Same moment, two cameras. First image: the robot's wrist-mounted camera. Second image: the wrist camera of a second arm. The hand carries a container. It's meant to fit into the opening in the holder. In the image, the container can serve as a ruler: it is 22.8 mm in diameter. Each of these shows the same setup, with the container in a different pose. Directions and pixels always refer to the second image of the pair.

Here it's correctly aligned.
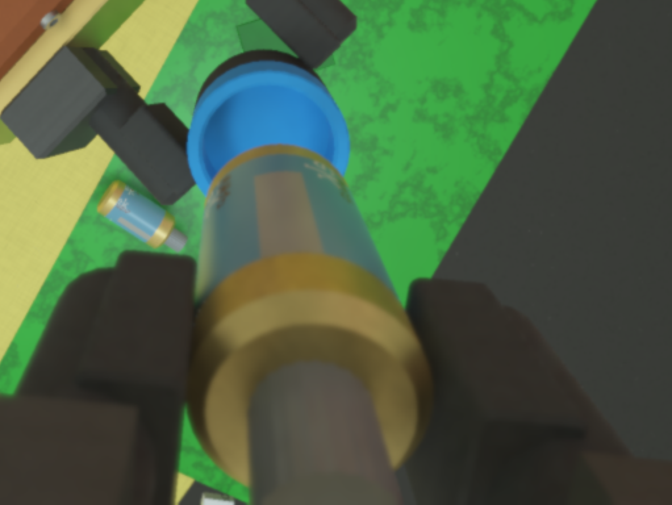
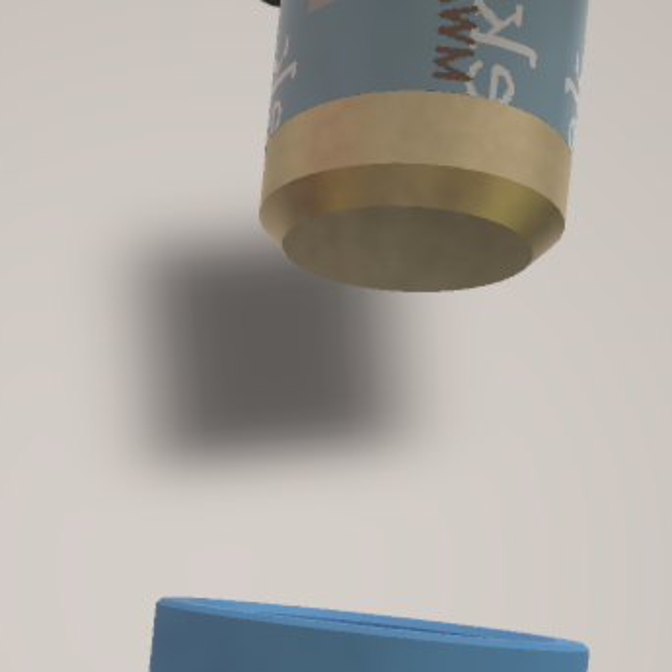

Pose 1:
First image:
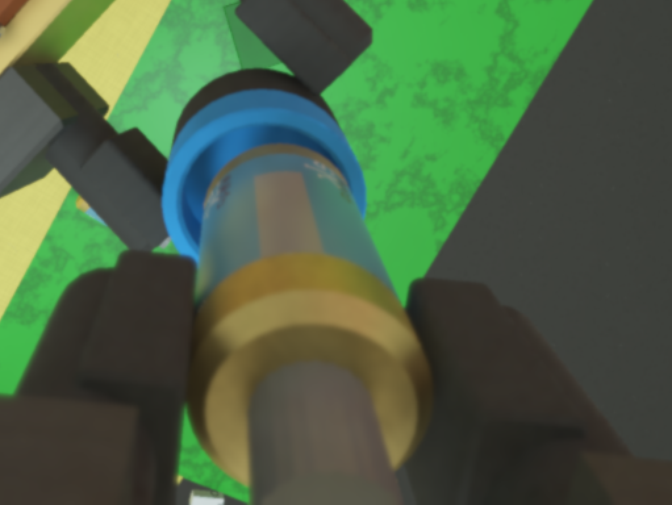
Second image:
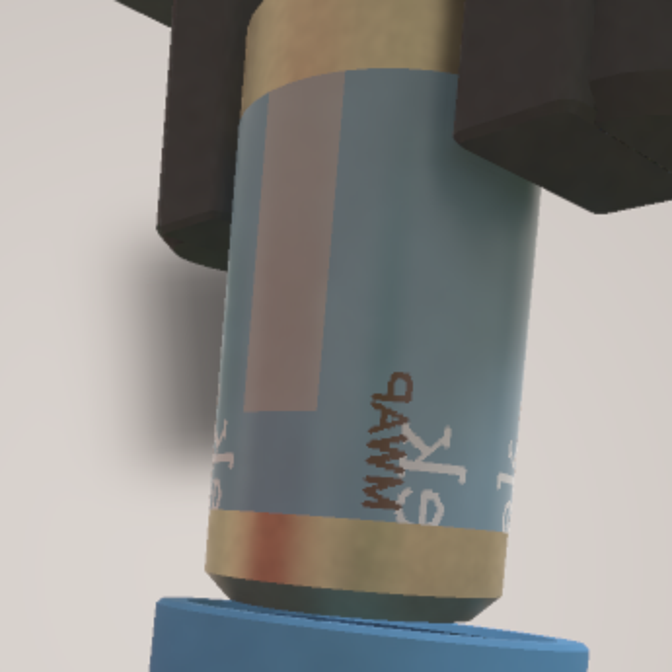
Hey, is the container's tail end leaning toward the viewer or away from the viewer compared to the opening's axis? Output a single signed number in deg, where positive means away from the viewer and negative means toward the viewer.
-3
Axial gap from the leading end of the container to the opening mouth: 1 mm

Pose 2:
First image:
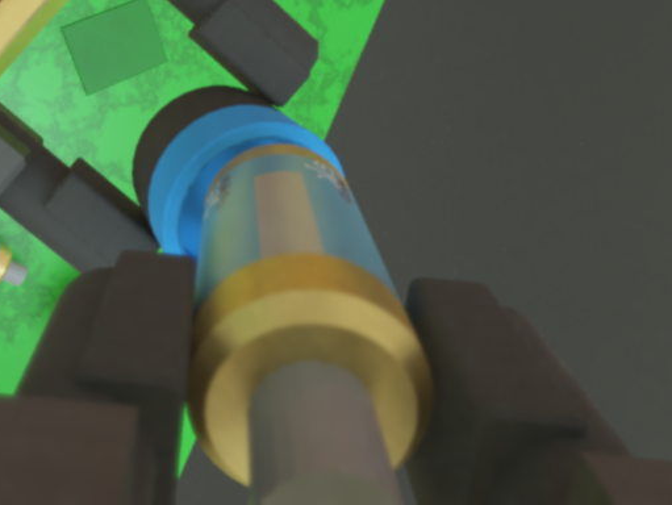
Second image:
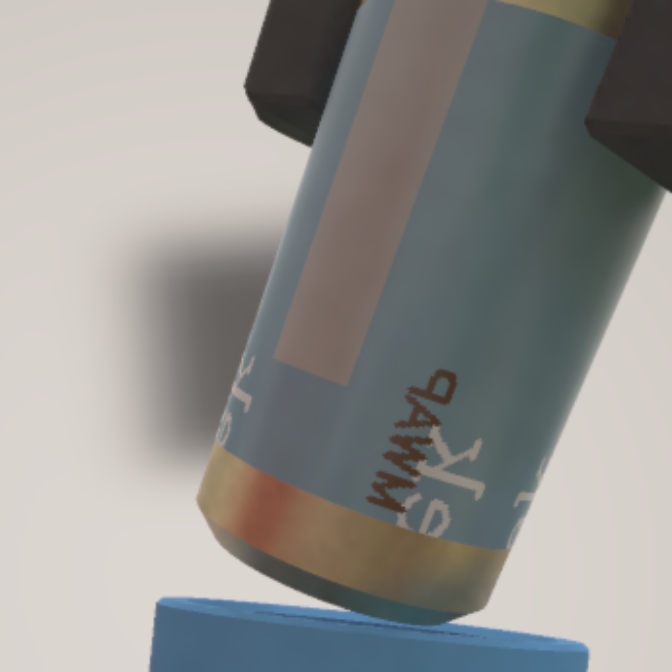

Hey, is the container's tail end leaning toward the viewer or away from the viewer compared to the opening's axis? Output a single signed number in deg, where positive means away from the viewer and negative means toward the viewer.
-14
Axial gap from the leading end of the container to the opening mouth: 3 mm

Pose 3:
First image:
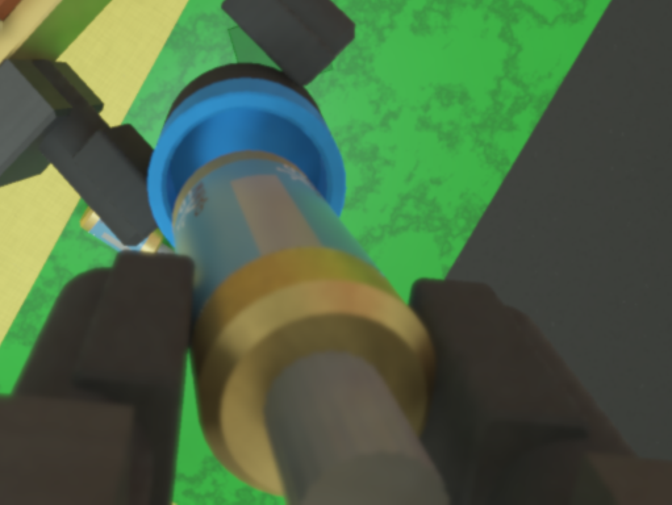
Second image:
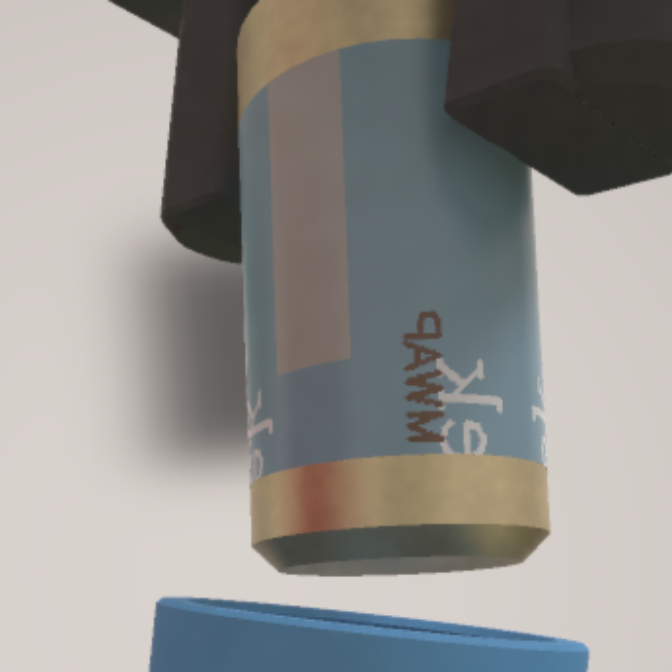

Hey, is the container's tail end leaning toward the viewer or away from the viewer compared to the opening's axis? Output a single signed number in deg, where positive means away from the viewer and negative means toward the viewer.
3
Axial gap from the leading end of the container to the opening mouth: 4 mm

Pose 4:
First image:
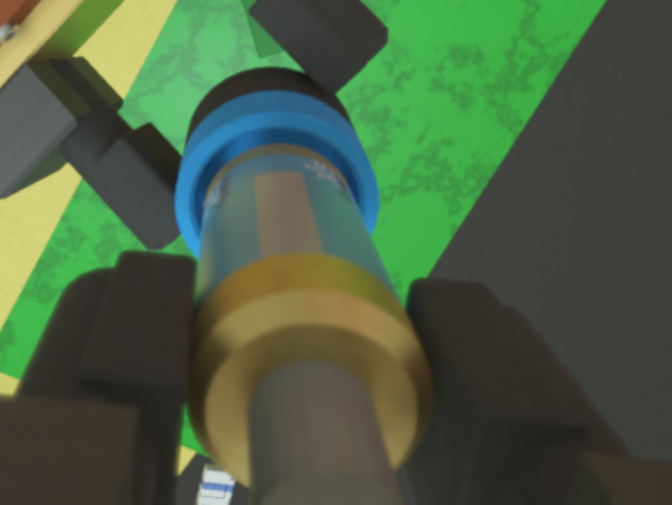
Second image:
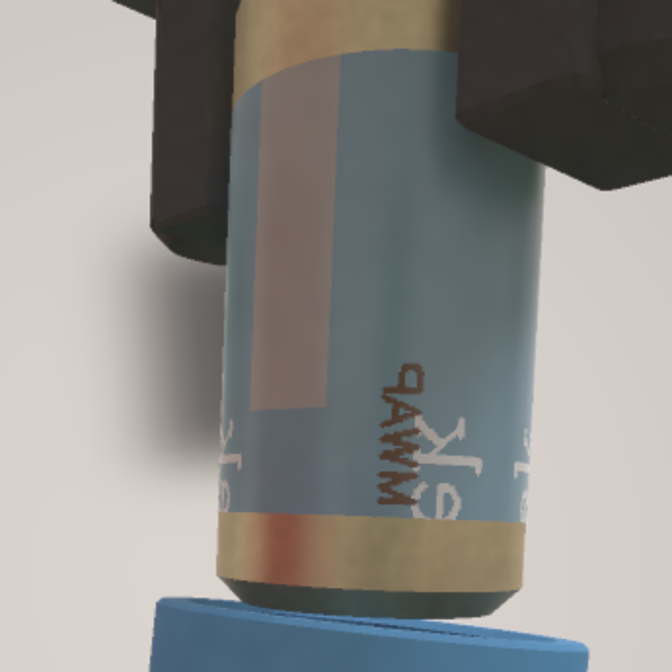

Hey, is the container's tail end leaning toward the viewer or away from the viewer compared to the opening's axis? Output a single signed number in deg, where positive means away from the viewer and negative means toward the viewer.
-4
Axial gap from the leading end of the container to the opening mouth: 1 mm

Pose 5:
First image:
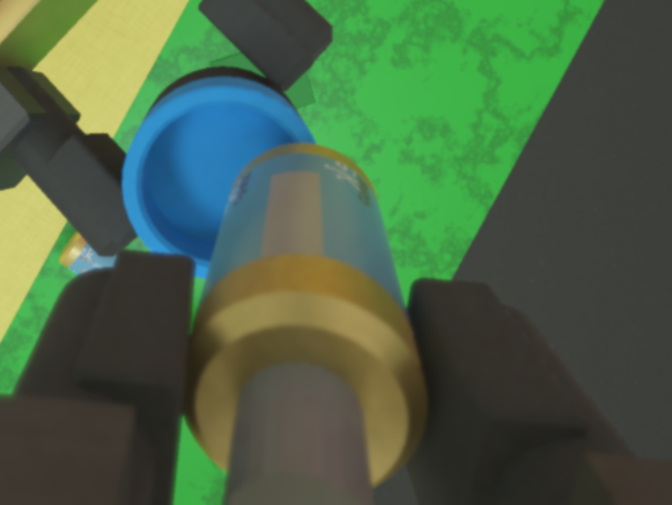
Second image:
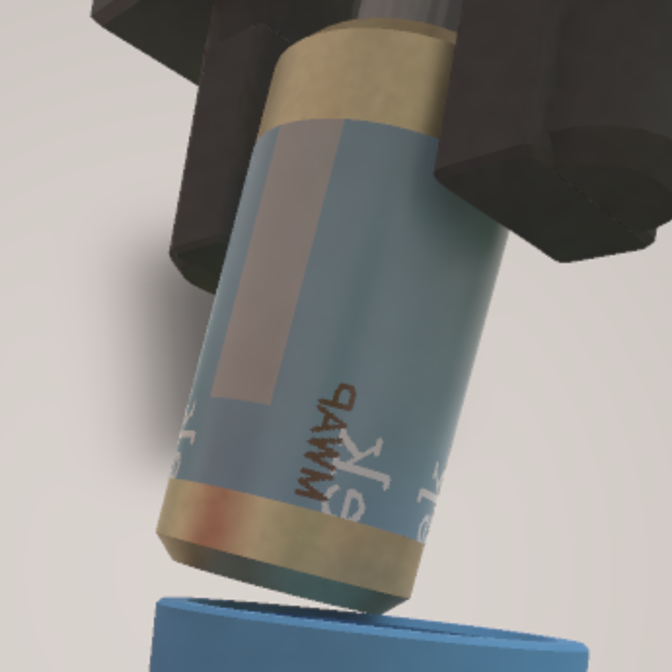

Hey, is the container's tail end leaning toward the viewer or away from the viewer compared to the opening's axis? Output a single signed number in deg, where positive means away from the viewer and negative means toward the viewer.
-1
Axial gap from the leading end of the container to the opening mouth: 2 mm
